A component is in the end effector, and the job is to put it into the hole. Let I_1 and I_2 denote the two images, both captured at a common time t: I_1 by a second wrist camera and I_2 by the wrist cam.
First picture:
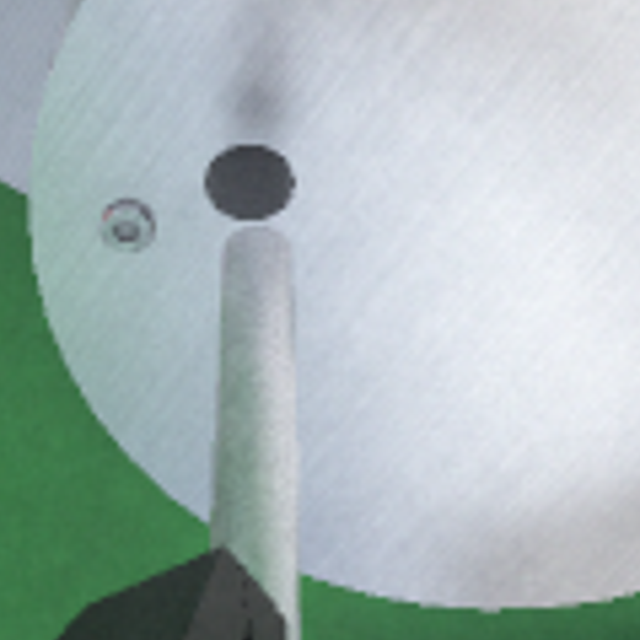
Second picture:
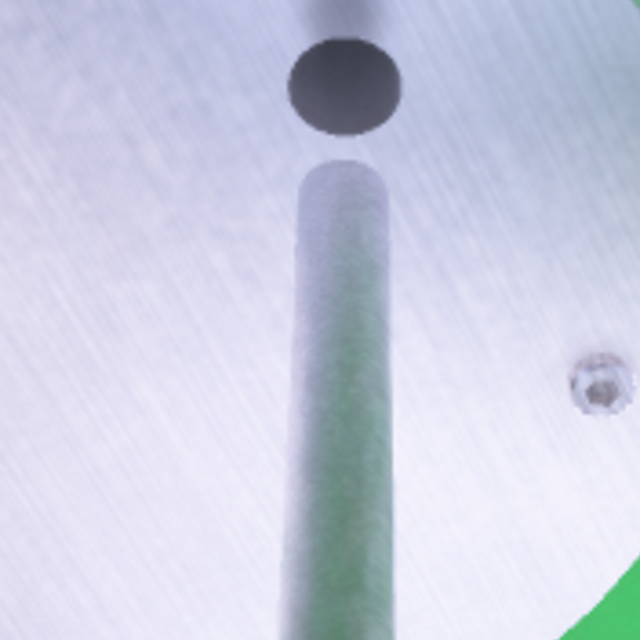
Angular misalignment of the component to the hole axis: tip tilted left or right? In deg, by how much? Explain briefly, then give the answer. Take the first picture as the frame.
Tip at (257, 256)
30 mm back along its center line: (254, 542)
If it were straight, that would be at (253, 541)
The difference has a component of 0.8 px right
At about 17.6 px/mm, that's 0.8 / 17.6 = 0.0 mm
Its rear end leans asin(0.0 / 30) = 0° that way
Answer: 0°
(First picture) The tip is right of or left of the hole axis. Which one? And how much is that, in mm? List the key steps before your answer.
Tip at (257, 256), hole at (249, 183)
Gap along the axis ≈ 10.7 mm
Pushed straight in, it lands at (258, 178)
Its miss has a component of 8.9 px right
Scale that way ≈ 13.36 px/mm
Offset = 8.9 / 13.36 = 0.7 mm
Answer: 0.7 mm right
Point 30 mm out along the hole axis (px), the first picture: (244, 431)
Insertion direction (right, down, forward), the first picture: [0.02, -0.47, 0.88]
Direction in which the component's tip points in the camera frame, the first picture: [0.01, -0.47, 0.88]
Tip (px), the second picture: (343, 198)
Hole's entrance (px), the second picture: (344, 87)
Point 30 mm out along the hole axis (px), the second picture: (341, 406)
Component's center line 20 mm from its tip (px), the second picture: (339, 428)
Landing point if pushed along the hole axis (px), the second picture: (344, 98)
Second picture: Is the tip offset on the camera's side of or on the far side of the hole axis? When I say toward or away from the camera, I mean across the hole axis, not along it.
Far side
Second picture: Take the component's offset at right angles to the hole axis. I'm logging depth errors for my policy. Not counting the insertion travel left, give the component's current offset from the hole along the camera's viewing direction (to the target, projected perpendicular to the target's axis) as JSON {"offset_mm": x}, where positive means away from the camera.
{"offset_mm": 0.8}
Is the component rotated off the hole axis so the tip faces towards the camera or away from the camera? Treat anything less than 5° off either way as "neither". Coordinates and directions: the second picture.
neither
